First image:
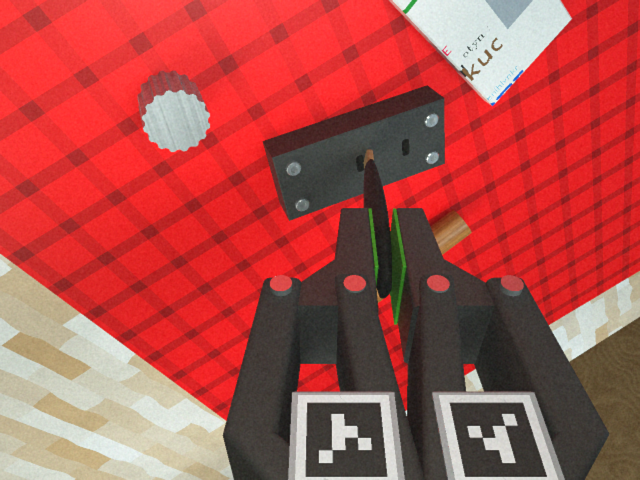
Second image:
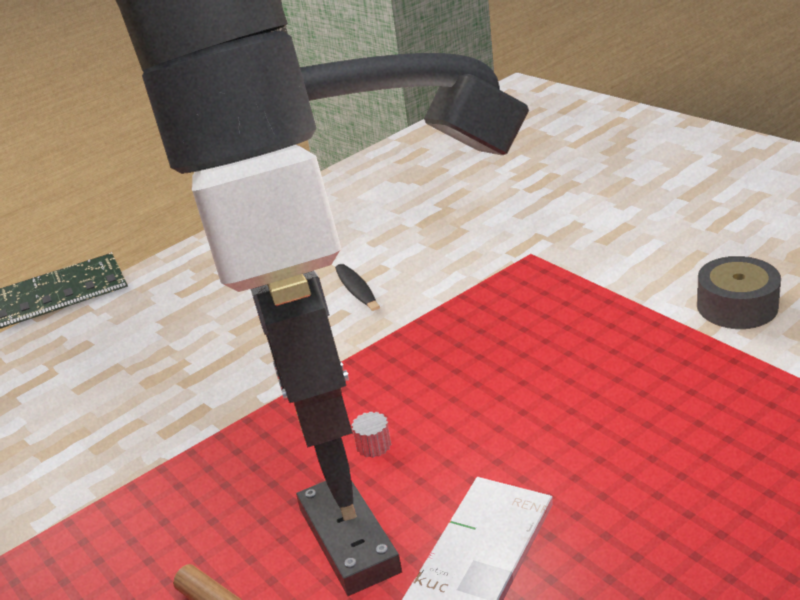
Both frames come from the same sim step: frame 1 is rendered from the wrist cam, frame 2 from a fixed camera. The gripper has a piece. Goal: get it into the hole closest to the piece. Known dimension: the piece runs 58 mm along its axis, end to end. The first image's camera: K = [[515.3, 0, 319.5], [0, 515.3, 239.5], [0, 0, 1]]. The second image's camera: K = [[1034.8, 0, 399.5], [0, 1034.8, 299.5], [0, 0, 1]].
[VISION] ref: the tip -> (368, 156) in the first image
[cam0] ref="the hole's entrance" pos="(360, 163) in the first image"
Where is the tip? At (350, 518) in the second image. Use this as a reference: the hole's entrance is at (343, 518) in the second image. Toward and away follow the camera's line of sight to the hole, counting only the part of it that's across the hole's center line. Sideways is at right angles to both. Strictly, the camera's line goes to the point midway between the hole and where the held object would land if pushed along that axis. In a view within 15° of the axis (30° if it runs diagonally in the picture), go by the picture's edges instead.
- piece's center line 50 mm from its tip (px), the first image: (382, 265)
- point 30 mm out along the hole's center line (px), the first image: (402, 214)
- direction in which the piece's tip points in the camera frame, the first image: [0.00, -0.66, 0.75]
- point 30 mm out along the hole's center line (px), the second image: (332, 468)
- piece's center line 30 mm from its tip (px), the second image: (331, 456)
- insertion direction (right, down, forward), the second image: [0.13, 0.83, 0.54]
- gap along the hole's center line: 1 mm
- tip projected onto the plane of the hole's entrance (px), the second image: (350, 520)
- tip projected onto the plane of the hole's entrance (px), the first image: (366, 154)

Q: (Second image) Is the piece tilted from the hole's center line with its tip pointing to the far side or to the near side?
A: near side

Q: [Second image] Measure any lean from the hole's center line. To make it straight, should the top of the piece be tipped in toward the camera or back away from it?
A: It should be tipped 20 degrees in toward the camera.

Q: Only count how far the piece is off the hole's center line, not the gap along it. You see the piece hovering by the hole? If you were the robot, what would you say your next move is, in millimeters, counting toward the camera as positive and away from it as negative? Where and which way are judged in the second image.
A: -2 mm

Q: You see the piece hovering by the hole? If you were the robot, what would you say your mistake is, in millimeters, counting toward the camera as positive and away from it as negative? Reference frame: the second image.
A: +2 mm

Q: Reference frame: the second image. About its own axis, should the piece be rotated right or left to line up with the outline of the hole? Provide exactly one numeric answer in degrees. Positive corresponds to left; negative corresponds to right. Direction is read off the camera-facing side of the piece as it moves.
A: -17

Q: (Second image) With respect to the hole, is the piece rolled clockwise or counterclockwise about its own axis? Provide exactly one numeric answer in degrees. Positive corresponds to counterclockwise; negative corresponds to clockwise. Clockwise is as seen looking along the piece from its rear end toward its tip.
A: -17

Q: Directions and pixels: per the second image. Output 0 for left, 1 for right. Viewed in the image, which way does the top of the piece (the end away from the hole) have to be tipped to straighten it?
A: 1

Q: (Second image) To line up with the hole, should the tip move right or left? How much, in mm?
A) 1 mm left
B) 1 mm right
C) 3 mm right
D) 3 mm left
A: D

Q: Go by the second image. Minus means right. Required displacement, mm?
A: 3 mm

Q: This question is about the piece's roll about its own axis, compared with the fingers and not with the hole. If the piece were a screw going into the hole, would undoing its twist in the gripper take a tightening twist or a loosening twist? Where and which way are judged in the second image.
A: It would take a loosening twist of 8 degrees.

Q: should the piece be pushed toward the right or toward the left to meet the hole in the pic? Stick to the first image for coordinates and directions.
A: toward the left

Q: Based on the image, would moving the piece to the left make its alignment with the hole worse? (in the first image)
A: No
